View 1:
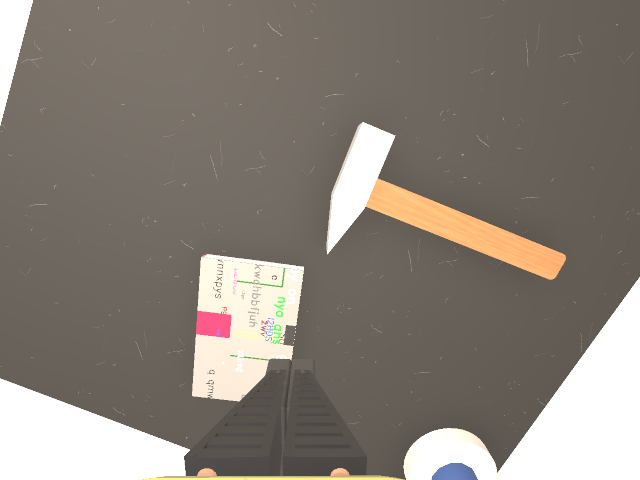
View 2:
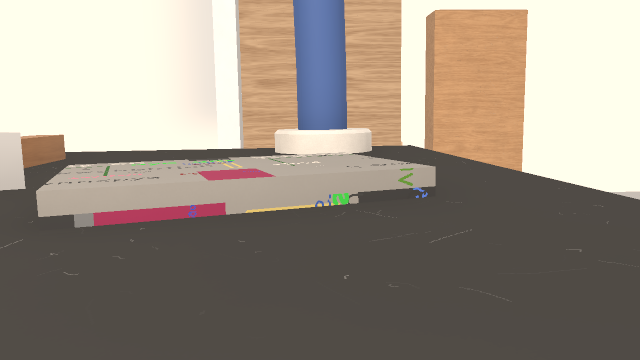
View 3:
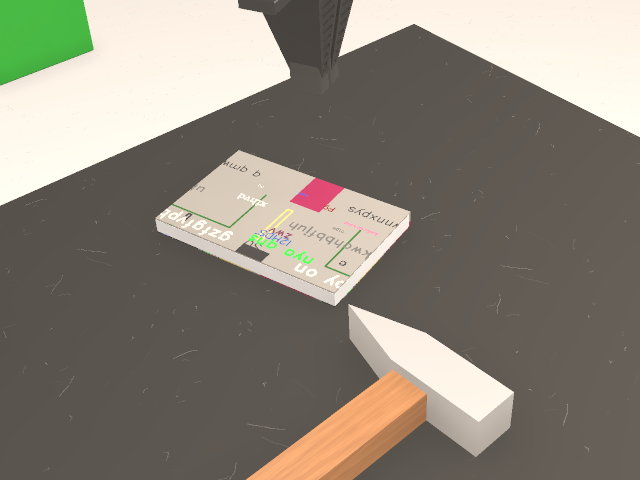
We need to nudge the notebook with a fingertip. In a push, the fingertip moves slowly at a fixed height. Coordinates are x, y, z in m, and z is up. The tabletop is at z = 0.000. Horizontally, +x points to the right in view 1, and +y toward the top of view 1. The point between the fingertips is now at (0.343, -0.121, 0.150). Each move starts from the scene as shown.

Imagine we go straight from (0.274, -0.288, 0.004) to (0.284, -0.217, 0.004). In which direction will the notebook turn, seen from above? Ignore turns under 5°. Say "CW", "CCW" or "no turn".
no turn

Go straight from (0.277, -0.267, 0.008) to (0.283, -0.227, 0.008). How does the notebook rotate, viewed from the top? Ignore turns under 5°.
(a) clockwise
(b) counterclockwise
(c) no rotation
c

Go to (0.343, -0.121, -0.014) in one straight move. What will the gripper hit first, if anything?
The notebook

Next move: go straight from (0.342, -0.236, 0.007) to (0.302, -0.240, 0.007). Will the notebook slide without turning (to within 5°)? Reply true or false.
false

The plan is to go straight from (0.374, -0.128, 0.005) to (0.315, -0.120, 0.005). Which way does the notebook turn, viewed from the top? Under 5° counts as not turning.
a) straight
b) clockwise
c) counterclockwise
c

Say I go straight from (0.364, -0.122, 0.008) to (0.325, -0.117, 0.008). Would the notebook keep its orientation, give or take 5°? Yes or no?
No

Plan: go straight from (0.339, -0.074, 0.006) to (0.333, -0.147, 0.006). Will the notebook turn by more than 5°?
Yes.

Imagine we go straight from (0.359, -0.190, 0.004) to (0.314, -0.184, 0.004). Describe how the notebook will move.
It slides along with almost no turn.

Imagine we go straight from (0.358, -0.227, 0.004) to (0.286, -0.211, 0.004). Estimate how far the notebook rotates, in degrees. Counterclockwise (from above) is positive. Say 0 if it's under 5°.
-28

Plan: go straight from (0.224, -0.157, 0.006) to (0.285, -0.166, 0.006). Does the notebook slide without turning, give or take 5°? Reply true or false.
false

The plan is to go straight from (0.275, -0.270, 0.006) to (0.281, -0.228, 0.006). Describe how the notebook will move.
It slides along with almost no turn.

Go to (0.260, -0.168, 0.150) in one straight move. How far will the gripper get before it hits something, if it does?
All the way

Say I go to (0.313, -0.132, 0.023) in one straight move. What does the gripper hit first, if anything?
Nothing
